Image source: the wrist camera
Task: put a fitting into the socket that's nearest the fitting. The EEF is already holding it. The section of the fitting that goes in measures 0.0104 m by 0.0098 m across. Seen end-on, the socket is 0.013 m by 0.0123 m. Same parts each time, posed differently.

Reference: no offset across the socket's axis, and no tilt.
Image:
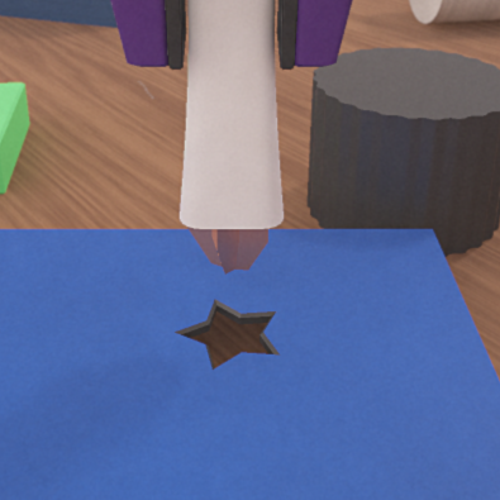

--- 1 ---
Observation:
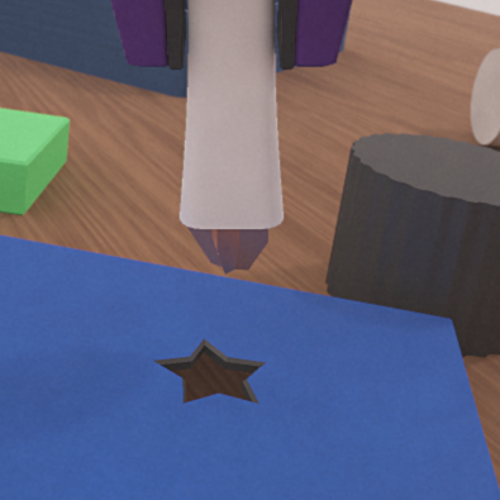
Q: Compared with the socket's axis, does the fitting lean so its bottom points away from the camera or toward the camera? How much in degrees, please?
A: Away, 9°
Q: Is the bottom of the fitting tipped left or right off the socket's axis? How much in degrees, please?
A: Right, 7°
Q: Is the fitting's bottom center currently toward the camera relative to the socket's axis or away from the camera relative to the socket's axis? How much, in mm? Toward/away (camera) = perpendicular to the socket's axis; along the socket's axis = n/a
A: Away, 6.5 mm
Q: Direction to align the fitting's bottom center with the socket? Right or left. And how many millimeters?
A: Left, 0.2 mm
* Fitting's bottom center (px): [231, 263]
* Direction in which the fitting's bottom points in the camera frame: [0.00, 0.91, 0.42]

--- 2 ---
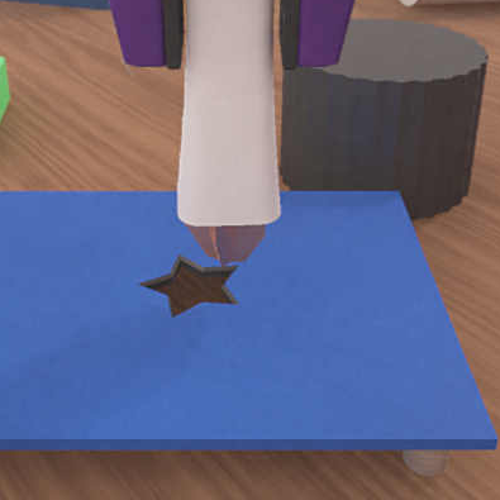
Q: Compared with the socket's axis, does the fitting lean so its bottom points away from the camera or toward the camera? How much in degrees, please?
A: Away, 3°
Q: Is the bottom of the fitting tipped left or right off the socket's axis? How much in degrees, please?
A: 0°
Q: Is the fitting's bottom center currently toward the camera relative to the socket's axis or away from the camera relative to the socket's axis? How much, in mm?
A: Toward, 2.7 mm
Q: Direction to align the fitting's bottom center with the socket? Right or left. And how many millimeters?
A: Left, 4.5 mm
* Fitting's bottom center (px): [227, 255]
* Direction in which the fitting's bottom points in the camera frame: [-0.01, 0.89, 0.47]

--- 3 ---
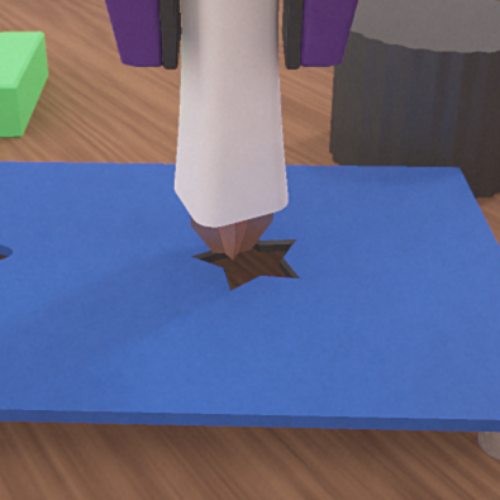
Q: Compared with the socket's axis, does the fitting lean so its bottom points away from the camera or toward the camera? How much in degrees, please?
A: Away, 6°
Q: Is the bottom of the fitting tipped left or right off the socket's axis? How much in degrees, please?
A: 0°
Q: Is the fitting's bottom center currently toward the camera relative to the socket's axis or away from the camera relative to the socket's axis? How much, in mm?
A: Away, 1.7 mm
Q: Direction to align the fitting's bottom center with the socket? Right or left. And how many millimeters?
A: Right, 2.5 mm
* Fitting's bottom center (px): [231, 247]
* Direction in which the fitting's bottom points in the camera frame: [0.00, 0.86, 0.51]

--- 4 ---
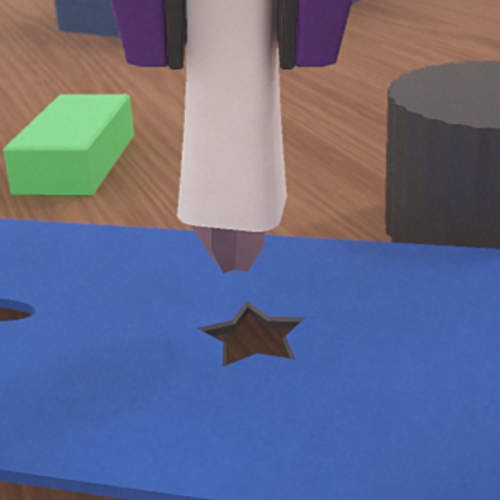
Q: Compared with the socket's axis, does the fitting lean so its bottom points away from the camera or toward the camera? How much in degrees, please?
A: Away, 3°
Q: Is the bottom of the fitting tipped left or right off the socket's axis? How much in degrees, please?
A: Left, 3°
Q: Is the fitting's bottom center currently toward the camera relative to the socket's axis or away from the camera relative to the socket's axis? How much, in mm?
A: Away, 1.8 mm
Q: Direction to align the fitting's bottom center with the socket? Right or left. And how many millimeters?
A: Right, 2.1 mm
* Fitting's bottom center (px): [233, 263]
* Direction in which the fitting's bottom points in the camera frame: [0.00, 0.91, 0.42]

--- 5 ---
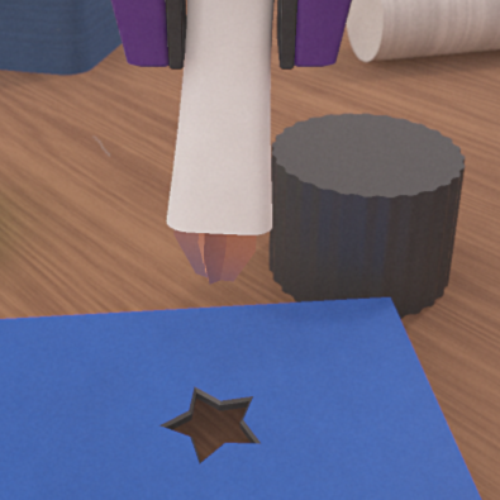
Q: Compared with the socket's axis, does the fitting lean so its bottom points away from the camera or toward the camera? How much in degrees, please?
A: Toward, 5°
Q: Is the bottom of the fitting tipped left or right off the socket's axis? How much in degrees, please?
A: Left, 3°
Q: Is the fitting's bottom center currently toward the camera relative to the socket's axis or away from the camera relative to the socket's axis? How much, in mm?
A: Toward, 2.3 mm
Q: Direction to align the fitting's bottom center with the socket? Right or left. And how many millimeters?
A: Left, 0.6 mm
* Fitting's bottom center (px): [216, 274]
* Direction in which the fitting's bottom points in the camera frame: [-0.05, 0.94, 0.34]

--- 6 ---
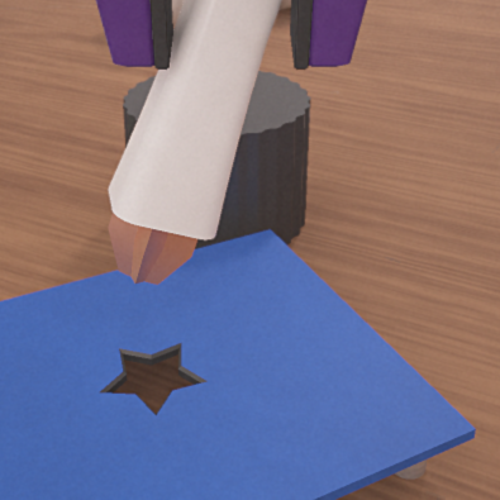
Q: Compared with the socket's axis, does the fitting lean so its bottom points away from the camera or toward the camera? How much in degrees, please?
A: Toward, 8°
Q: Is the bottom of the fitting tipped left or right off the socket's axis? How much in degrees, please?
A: Left, 20°
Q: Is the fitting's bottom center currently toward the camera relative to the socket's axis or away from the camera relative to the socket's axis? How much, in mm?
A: Toward, 5.1 mm
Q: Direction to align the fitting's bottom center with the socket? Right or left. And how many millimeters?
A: Right, 1.0 mm
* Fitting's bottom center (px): [139, 275]
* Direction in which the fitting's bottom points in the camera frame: [-0.32, 0.92, 0.23]
